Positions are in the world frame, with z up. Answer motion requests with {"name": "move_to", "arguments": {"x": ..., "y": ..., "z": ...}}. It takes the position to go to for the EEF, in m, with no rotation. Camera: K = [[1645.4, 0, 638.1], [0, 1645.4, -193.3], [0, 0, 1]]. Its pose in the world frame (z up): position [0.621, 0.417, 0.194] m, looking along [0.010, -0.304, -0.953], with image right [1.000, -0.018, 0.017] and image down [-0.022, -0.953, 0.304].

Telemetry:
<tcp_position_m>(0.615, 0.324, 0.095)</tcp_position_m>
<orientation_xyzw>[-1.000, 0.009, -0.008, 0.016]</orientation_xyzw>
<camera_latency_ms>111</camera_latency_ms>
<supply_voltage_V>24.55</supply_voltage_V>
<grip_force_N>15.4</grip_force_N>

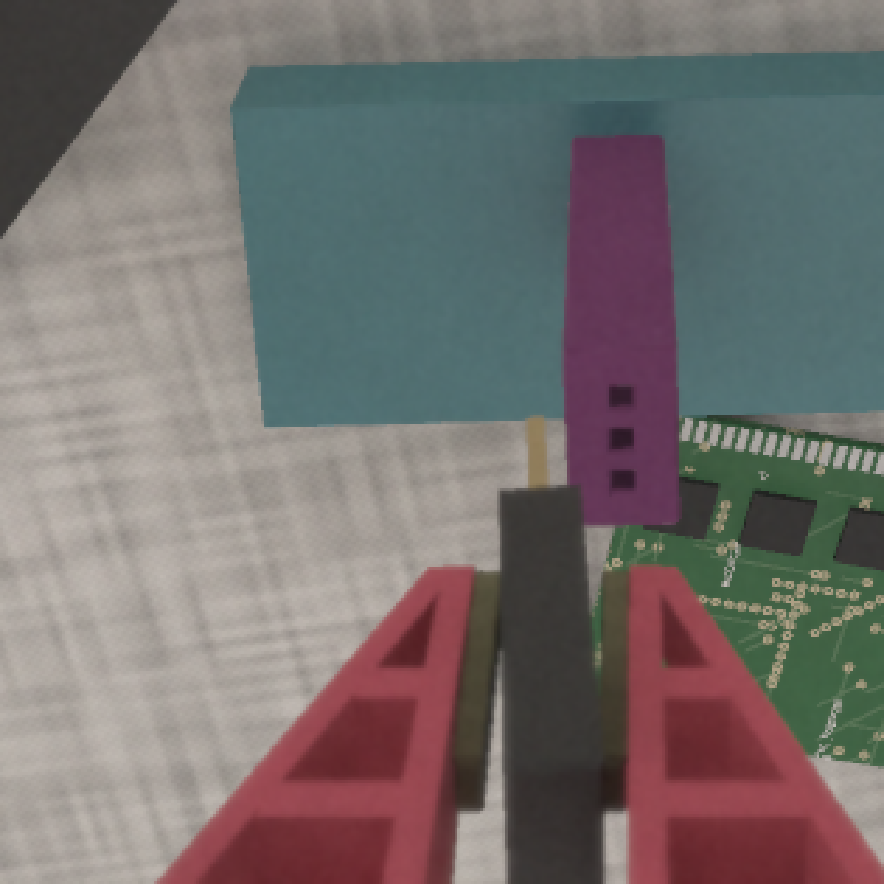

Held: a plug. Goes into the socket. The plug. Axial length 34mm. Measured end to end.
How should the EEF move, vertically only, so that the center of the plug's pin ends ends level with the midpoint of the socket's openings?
{"name": "move_to", "arguments": {"x": 0.615, "y": 0.324, "z": 0.067}}
